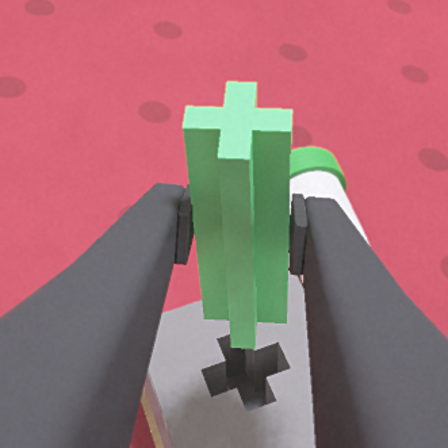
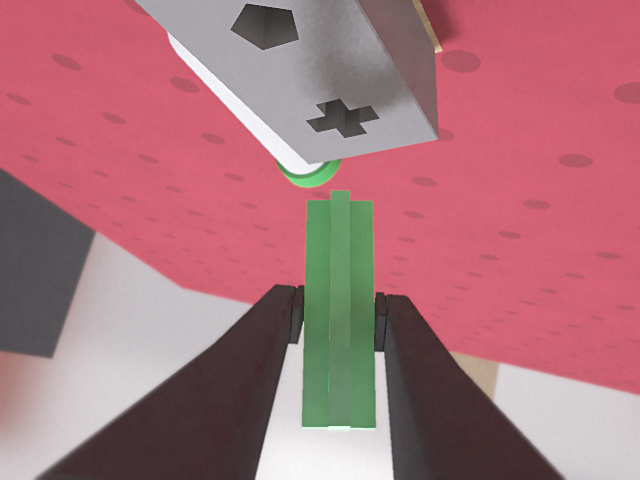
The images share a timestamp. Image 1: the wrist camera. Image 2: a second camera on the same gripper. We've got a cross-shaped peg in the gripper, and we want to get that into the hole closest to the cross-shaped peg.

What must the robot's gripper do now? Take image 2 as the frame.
Turn the cross-shaped peg 26 degrees counterclockwise, as seen from its rear end. Then guide it straight in.
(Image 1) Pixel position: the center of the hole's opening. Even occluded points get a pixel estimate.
[245, 368]
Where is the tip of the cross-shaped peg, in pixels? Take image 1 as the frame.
[246, 311]
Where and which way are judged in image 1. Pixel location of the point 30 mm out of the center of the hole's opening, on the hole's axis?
[244, 304]
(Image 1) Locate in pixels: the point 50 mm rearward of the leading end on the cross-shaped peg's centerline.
[239, 164]
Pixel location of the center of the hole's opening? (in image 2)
[342, 119]
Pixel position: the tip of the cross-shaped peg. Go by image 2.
[339, 204]
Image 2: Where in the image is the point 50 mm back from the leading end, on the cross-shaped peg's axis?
[338, 380]
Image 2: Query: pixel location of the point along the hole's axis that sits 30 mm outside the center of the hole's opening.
[340, 210]
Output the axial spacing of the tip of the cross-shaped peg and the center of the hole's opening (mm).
28 mm
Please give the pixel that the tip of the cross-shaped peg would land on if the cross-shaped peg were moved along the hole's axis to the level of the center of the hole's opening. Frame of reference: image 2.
[341, 118]
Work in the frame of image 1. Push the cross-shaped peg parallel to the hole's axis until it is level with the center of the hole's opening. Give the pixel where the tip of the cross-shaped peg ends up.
[247, 371]
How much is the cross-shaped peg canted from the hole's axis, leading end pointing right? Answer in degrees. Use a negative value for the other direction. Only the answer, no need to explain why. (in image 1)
1
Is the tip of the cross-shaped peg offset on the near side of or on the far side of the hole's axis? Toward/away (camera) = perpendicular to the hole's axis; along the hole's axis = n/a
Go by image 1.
Near side
